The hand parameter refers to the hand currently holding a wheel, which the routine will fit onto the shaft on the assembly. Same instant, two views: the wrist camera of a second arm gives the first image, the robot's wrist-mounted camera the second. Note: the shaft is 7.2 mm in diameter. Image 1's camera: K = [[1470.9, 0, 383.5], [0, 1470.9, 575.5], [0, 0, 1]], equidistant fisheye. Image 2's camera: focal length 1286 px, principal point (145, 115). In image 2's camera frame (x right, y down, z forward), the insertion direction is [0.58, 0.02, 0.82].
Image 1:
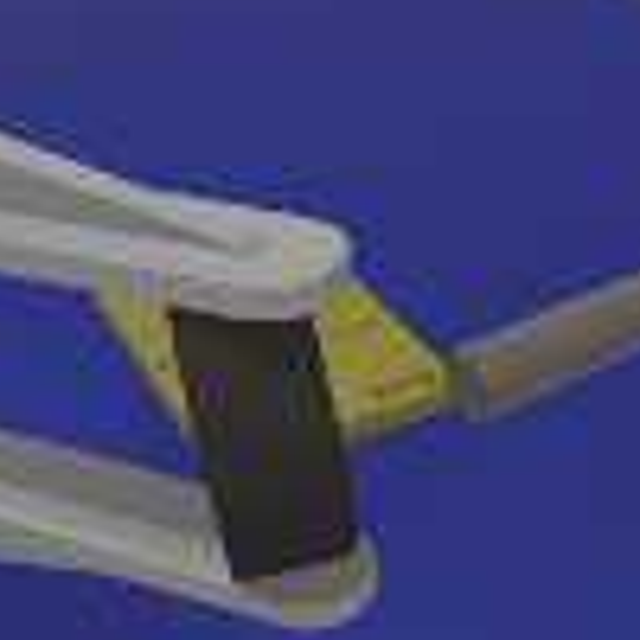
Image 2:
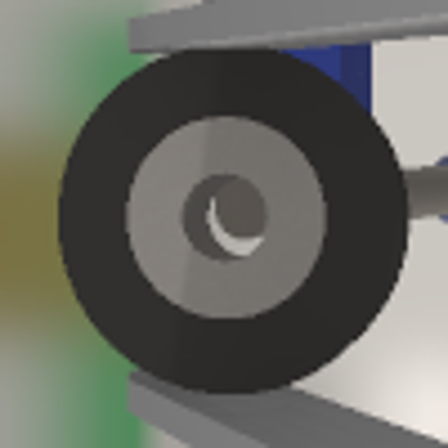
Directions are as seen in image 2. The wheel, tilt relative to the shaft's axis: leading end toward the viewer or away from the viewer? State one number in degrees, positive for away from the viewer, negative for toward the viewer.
21
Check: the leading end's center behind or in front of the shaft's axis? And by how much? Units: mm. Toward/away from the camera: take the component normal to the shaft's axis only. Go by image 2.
In front, 7.4 mm
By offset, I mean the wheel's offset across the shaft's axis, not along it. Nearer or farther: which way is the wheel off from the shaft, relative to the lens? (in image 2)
Nearer
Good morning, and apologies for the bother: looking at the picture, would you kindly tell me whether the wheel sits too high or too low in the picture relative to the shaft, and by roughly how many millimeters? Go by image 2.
Too low, by 1.1 mm
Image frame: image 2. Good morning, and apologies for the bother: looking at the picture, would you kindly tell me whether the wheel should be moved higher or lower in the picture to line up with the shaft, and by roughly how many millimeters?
Higher, by 1.1 mm
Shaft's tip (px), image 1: (464, 386)
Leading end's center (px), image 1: (320, 392)
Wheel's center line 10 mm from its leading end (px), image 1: (217, 417)
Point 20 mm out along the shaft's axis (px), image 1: (280, 467)
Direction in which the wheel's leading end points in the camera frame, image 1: [0.97, -0.24, 0.07]
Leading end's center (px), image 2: (247, 216)
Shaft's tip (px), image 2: (242, 206)
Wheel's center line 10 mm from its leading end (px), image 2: (228, 217)
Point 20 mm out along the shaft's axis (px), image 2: (135, 215)
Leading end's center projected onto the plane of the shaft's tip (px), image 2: (302, 211)
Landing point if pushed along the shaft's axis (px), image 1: (419, 351)
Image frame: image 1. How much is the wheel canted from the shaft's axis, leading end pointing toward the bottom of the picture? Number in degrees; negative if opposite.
10
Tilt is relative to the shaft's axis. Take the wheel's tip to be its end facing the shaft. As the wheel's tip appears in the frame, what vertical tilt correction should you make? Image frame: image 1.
Tip tilted up
